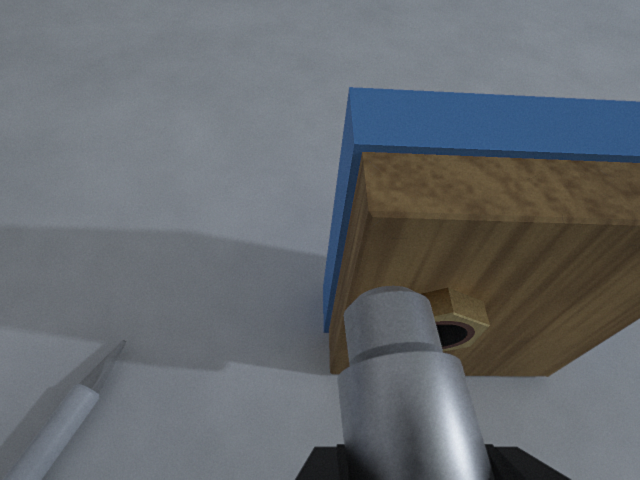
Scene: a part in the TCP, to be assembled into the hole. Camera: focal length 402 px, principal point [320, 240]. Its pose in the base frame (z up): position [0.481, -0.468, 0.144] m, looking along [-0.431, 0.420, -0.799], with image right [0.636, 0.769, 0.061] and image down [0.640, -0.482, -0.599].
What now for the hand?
Tilt the part's tail end 3 degrees left and 2 degrees to the near side, pivoting on its leading end. Shift the part 10.4 mm right and 43.6 mm to the far side. Then push it straight in.
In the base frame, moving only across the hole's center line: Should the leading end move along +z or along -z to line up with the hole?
-z
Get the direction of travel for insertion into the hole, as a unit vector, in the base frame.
[-0.78, 0.63, 0.00]
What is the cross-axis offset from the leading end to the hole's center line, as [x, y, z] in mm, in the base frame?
[14.8, 18.3, -38.1]
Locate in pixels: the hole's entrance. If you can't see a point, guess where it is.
[437, 336]
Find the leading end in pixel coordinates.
[384, 300]
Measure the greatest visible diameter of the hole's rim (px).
60
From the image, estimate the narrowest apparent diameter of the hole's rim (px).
23
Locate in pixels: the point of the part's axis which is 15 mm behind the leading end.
[399, 379]
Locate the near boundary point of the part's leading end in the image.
[380, 286]
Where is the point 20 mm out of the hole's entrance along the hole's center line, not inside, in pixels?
[452, 410]
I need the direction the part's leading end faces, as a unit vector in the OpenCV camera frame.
[-0.08, -0.81, 0.58]
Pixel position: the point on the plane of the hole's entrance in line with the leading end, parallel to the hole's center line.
[379, 259]
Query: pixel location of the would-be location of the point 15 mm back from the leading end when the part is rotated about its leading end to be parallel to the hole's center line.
[393, 379]
